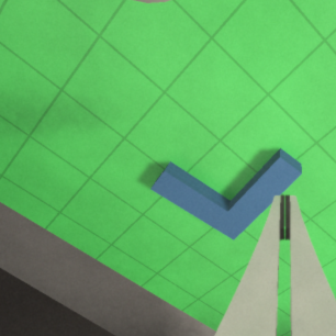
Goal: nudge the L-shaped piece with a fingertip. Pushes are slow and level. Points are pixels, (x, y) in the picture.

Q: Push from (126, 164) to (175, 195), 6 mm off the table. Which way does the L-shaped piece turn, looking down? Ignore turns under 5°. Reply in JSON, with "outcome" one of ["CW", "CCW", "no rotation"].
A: {"outcome": "CCW"}
